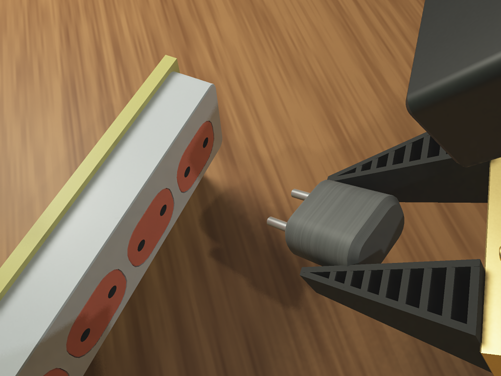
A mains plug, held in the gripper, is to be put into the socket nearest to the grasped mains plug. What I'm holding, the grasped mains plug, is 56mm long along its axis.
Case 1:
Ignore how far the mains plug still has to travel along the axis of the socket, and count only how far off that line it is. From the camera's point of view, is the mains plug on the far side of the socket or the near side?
The far side
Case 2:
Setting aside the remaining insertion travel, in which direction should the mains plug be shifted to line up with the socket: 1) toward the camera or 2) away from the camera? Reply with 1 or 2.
1
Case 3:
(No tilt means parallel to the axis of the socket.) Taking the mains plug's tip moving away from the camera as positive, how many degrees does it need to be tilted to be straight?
-33°
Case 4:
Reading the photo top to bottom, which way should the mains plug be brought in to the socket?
Toward the top
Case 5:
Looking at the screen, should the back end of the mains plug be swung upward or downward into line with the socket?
downward
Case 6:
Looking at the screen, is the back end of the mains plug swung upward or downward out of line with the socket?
upward
